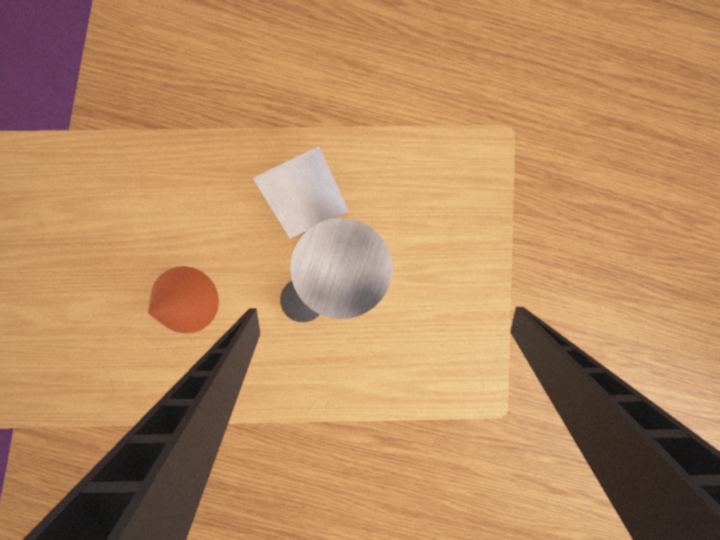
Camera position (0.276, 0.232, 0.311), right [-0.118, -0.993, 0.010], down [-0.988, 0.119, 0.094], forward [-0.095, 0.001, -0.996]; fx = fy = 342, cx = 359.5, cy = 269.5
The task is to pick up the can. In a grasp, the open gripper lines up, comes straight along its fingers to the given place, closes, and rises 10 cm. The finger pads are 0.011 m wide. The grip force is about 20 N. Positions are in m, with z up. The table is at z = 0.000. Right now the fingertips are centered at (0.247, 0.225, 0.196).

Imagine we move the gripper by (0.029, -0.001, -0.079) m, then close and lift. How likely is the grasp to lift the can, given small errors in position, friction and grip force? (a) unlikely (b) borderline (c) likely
c

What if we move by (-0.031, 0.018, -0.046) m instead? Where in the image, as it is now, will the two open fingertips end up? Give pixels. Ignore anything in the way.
(258, 365) and (438, 363)

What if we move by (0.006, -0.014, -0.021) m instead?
(306, 290) and (522, 288)
